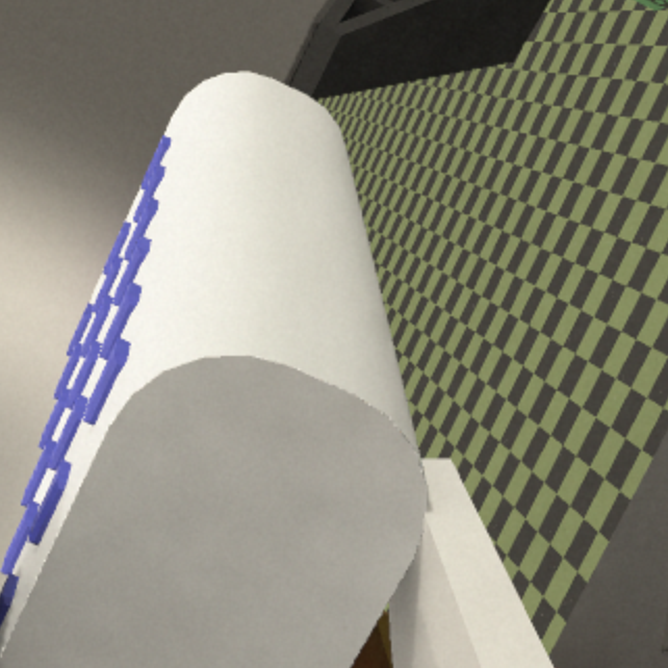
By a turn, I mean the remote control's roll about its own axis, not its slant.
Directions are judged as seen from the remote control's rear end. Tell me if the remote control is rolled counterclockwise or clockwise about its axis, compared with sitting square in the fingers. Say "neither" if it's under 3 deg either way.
Clockwise
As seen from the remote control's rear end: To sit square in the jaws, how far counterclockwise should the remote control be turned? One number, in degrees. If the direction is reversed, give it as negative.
+25
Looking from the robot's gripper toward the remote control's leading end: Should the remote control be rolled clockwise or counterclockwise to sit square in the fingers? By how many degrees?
Counterclockwise, 25 deg
